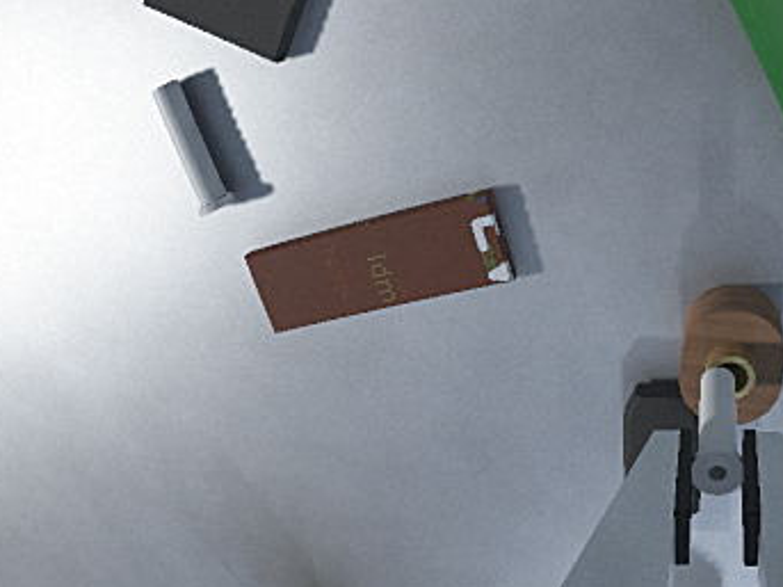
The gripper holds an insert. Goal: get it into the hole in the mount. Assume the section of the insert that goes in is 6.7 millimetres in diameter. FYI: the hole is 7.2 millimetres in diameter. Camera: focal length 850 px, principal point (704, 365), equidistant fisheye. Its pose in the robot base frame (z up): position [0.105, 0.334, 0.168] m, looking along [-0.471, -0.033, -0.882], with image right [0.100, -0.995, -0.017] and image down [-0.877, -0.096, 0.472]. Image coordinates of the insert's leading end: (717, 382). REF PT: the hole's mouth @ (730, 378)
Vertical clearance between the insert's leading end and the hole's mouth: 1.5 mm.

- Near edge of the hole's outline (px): (730, 362)
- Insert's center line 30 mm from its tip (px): (717, 469)
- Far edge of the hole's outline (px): (730, 393)
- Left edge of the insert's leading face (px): (701, 382)
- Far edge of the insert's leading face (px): (718, 396)
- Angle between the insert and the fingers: 0°
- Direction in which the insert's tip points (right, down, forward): [0.02, -0.47, 0.88]
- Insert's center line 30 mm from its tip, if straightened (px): (717, 469)
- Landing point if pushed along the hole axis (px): (718, 378)

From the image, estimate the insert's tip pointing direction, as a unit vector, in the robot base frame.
[0.00, 0.00, -1.00]

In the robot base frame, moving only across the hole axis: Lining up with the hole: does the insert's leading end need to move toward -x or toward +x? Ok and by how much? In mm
+x, 0.3 mm

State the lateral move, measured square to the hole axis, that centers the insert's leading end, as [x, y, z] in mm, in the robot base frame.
[0.3, -2.4, 0.0]

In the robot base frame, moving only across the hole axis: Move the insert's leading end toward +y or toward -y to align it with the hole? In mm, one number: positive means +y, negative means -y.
-2.4
